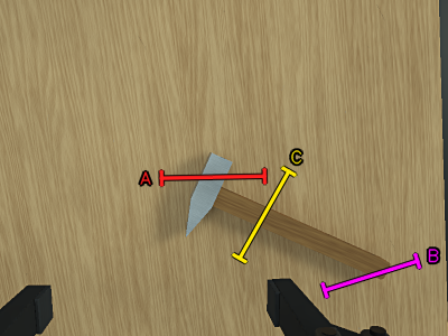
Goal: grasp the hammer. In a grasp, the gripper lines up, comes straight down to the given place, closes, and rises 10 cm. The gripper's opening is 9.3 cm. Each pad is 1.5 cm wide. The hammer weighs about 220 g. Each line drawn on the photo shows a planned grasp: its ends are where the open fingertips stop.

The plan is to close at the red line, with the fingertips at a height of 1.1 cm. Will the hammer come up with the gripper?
Yes.
